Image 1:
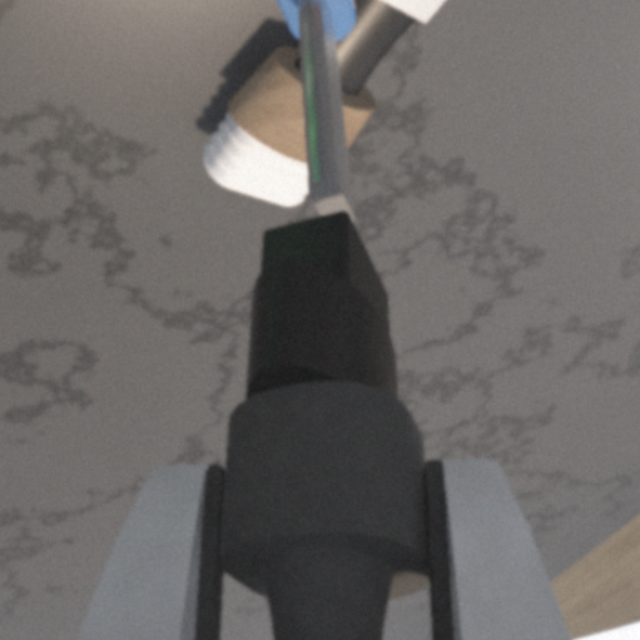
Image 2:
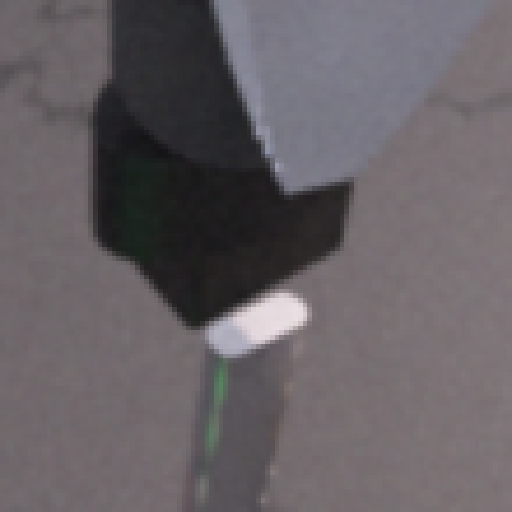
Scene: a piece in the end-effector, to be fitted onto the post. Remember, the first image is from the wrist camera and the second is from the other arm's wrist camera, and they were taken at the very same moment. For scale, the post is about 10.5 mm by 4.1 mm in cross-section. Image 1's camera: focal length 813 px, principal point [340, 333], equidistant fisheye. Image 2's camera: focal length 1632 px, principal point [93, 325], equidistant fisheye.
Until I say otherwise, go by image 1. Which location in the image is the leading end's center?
[328, 263]
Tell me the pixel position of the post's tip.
[331, 205]
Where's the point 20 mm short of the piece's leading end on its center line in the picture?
[328, 408]
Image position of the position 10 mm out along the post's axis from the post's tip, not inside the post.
[336, 265]
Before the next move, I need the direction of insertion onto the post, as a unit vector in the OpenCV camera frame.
[-0.07, -0.85, 0.53]
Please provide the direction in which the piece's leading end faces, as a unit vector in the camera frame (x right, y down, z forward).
[-0.01, -0.81, 0.58]
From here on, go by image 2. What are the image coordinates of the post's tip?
[257, 324]
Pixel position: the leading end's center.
[234, 251]
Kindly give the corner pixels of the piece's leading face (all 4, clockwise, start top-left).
[121, 254], [274, 172], [345, 247], [191, 335]
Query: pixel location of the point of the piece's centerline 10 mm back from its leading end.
[242, 177]
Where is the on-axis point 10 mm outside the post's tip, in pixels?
[271, 253]
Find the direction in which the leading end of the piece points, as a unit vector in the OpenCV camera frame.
[0.01, 0.57, 0.82]
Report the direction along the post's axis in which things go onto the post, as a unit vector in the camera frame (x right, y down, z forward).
[-0.04, 0.63, 0.78]
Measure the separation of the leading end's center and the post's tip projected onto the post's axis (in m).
0.0126
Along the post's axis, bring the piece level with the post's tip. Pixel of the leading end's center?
[219, 341]
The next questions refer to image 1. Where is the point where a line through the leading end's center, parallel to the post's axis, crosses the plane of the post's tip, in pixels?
[322, 185]
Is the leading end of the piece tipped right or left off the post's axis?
right
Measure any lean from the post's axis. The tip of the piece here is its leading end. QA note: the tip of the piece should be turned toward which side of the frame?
Left
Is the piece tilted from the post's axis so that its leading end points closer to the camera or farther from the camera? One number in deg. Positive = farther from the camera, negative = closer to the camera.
+4
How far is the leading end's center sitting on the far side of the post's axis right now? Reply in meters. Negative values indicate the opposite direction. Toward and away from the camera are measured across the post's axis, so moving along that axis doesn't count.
-0.0042
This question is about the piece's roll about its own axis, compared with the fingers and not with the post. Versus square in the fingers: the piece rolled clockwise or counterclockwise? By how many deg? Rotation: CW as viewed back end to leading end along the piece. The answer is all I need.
17° counterclockwise
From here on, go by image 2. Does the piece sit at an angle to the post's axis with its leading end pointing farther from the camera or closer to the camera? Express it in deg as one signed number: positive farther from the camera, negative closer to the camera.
+5
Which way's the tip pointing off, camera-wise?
Away from the camera.
